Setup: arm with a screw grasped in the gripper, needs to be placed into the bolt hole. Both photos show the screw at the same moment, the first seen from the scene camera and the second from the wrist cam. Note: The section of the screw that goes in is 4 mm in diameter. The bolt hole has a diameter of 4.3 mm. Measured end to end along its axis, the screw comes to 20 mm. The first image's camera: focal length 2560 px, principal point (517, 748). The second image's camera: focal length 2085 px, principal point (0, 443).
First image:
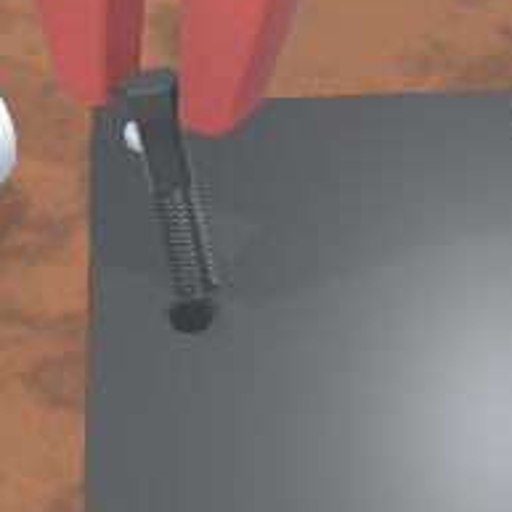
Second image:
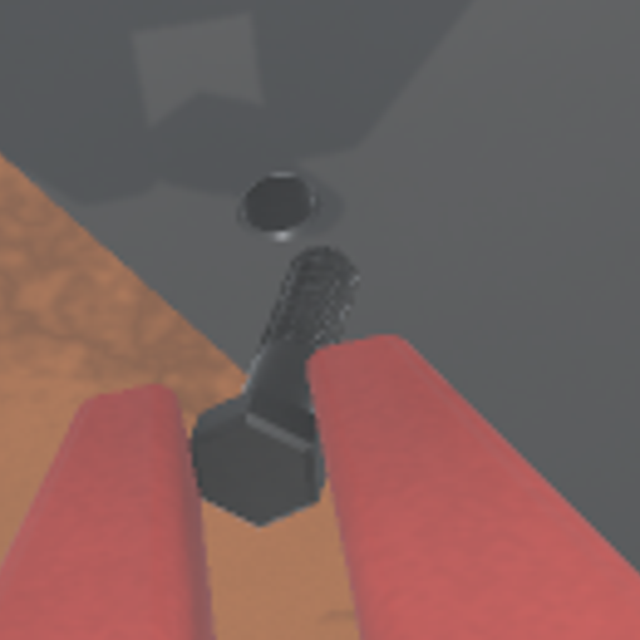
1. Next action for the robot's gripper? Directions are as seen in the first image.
Swing the screw's tail end 7° to the right and 21° toward the viewer, pivoting on its tip. Move the screw 1 mm to the left and 2 mm away from the viewer. Then slide it straight in.
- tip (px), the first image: (197, 291)
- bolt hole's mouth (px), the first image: (190, 314)
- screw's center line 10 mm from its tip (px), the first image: (172, 185)
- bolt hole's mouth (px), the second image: (278, 208)
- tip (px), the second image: (323, 274)
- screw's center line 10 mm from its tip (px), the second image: (289, 370)
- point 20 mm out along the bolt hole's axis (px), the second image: (325, 463)
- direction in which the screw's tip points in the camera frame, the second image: [0.30, -0.57, 0.76]
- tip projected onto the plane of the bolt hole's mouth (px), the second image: (313, 220)
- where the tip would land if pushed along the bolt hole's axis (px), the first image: (201, 329)
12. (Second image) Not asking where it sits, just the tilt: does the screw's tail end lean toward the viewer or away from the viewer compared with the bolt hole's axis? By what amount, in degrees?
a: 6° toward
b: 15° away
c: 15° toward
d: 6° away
c
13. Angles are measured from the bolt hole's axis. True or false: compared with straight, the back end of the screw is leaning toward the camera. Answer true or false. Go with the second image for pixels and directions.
true
